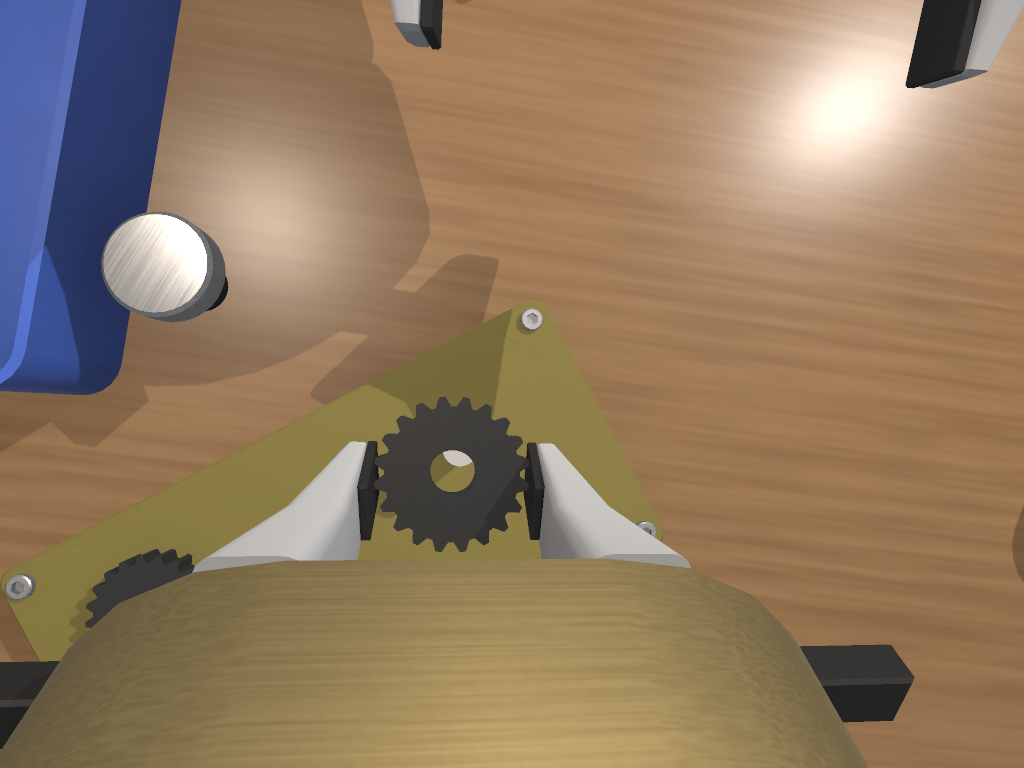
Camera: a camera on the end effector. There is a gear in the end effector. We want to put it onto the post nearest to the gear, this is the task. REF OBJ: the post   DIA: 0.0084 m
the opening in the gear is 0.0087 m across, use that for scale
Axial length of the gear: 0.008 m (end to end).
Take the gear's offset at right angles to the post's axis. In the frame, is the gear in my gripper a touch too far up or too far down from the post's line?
down
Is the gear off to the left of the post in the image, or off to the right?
It's off to the left.
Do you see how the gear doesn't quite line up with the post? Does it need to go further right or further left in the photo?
It needs to go further right.
